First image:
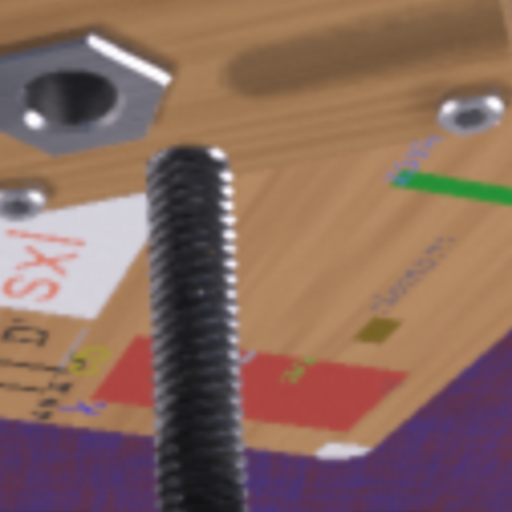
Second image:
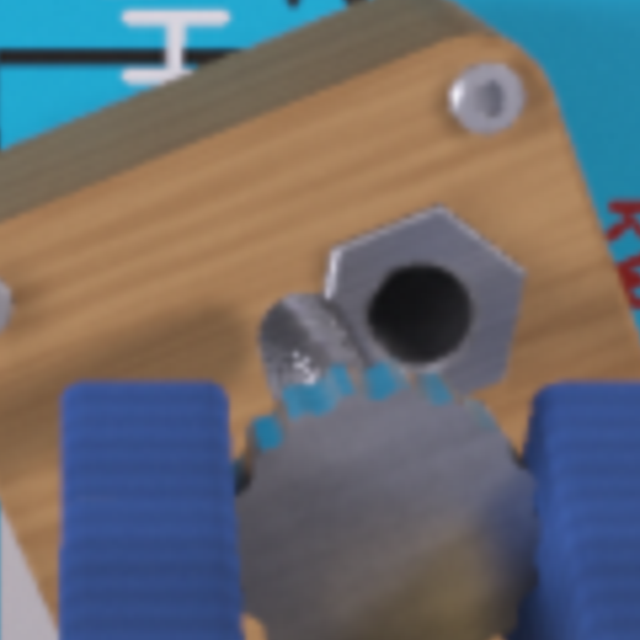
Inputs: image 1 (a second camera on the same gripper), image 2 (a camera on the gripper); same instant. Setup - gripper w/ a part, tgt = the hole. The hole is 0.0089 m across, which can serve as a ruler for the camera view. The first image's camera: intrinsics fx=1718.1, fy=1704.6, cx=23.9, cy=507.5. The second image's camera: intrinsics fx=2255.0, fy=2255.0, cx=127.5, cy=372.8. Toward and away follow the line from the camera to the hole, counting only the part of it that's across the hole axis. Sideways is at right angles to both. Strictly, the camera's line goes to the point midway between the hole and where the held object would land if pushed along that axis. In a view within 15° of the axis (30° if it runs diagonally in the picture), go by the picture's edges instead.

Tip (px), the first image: [187, 164]
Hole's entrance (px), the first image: [70, 102]
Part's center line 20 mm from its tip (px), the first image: [195, 360]
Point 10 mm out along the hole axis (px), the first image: [70, 194]
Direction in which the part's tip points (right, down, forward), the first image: [0.00, -0.94, 0.34]
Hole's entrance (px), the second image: [421, 316]
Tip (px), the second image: [303, 336]
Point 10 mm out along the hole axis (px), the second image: [442, 348]
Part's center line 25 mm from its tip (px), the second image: [337, 421]
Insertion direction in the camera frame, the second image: [-0.04, -0.28, 0.96]
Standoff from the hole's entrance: 6.4 mm
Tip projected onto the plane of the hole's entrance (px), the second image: [295, 316]
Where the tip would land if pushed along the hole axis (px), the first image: [185, 105]

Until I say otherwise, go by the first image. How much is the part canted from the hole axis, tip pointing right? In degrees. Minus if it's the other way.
-1

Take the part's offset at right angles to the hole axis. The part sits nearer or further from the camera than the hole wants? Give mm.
Further, 0.9 mm.

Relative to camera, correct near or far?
Near

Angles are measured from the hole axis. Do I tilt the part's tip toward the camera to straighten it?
No.

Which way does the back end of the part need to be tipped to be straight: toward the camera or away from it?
The back end needs to be tipped toward the camera.
